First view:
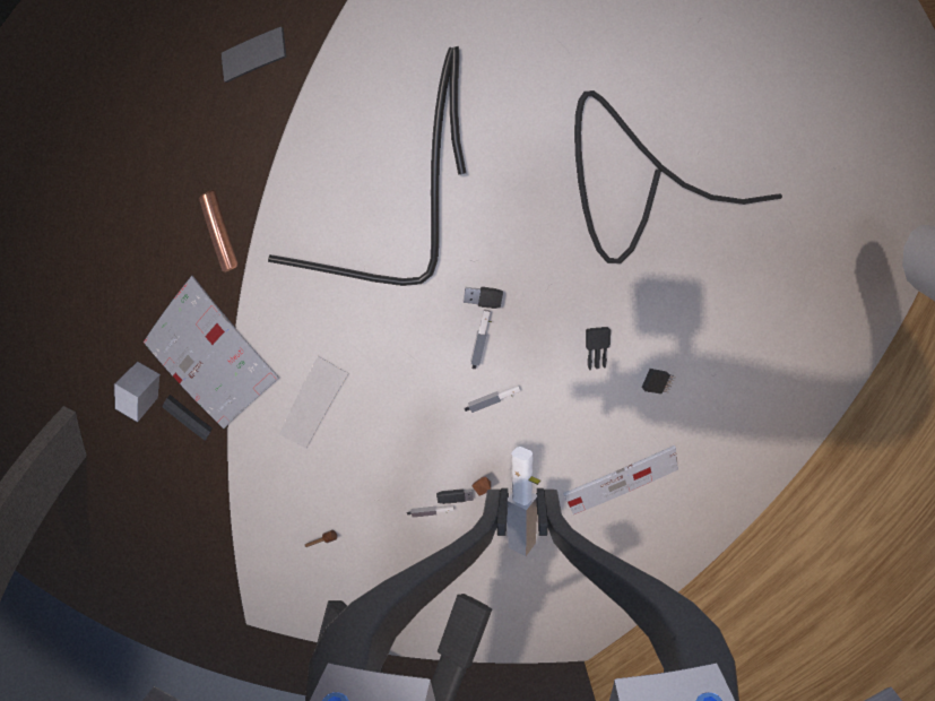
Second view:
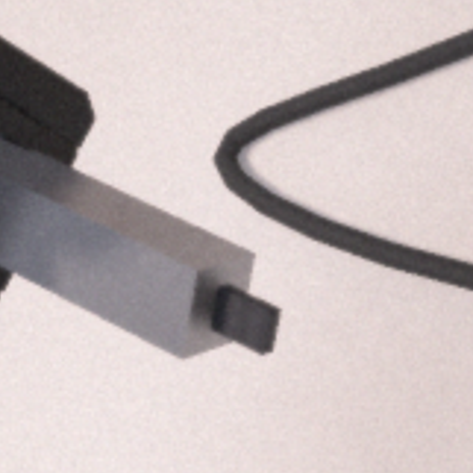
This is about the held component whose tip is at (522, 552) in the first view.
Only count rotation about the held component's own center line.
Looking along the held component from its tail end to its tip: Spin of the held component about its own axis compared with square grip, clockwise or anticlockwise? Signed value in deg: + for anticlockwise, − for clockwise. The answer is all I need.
-32
